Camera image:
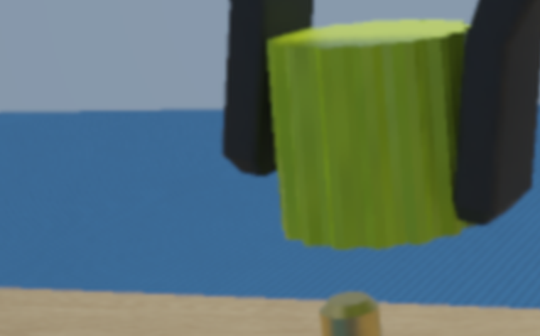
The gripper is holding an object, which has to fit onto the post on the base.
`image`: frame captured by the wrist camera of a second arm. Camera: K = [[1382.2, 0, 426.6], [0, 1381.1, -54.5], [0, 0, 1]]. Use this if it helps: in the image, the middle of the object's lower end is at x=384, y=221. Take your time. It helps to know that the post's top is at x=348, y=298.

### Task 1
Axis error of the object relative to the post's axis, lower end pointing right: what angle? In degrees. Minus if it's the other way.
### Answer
-1

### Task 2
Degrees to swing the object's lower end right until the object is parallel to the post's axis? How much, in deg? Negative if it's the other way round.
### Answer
1

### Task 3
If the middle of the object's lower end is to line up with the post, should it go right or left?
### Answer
Left

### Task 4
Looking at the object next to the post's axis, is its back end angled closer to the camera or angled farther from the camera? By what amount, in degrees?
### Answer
1 degree farther

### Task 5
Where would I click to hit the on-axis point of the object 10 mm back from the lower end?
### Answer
x=377, y=124

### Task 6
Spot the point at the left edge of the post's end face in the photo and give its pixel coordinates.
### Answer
x=327, y=300

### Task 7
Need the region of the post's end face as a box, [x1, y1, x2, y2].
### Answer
[328, 291, 368, 305]

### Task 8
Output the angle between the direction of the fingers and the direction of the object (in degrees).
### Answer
9

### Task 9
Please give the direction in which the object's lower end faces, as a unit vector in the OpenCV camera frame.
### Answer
[0.07, 1.00, 0.06]

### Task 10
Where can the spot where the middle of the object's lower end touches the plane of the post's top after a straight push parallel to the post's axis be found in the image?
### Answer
x=390, y=292

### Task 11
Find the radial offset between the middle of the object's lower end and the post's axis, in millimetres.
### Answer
4.4
